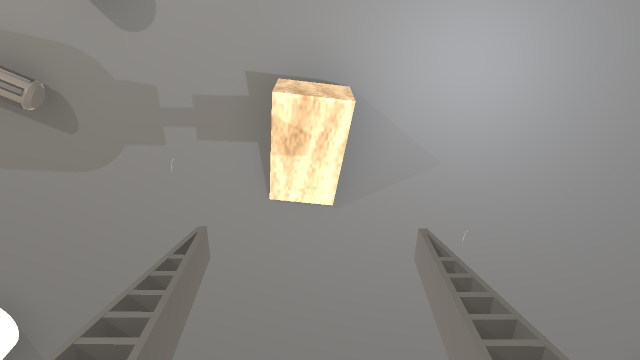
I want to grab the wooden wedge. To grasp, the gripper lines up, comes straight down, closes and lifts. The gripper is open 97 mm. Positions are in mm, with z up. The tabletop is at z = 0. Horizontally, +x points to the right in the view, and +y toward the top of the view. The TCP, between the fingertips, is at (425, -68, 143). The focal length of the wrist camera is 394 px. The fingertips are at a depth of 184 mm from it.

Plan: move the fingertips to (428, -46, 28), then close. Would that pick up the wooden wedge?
Yes.

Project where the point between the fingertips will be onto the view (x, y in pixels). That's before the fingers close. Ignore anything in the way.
(317, 126)
